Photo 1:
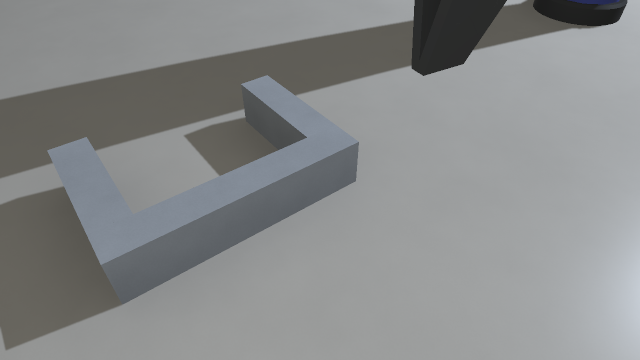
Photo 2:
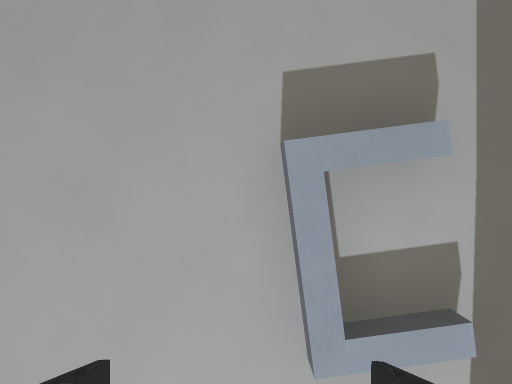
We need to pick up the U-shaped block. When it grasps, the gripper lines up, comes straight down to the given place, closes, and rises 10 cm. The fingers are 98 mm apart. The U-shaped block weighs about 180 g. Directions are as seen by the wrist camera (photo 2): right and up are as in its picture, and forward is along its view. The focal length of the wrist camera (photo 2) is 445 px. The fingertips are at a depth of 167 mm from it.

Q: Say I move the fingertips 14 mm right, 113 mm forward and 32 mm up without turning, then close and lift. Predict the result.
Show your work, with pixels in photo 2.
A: Open fingertips: (191, 250) and (347, 252)
Their height above the table: 18 mm
Way in: clear.
The fingers overlap it by 13 mm from their tips.
Width at the pads: 21 mm
Once gripped, the pads press on it head-on.
Weight: about 180 g
Center of mass: (353, 249), 26 mm horizontally from the middle of where it's gripped
The pads can hold that.
Answer: It's held firmly, and lifts cleanly.

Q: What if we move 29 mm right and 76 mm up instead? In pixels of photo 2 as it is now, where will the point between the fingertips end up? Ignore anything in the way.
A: (319, 175)

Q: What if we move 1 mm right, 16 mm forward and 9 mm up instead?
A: (245, 339)

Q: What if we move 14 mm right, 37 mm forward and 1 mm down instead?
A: (273, 345)

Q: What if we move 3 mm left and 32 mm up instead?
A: (233, 292)

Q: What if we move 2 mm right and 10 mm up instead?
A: (246, 350)

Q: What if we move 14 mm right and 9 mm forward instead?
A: (276, 366)
